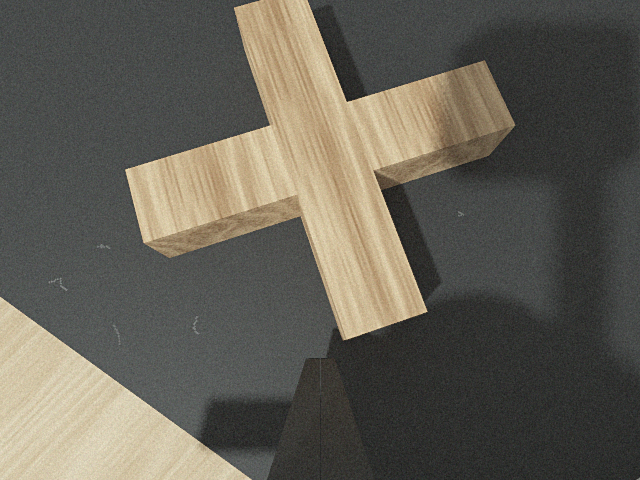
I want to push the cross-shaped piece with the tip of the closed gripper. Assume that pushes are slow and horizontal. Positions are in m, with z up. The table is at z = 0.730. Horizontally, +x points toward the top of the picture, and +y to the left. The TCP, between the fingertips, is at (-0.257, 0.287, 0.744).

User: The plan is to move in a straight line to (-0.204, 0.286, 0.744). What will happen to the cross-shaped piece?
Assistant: It slides, and turns counterclockwise by about 10° (seen from above).

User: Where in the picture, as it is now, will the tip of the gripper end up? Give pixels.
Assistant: (325, 174)

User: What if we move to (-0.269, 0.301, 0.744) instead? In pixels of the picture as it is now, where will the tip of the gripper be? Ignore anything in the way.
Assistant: (267, 415)

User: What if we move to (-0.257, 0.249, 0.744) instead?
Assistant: (467, 367)

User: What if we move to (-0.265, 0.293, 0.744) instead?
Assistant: (299, 399)
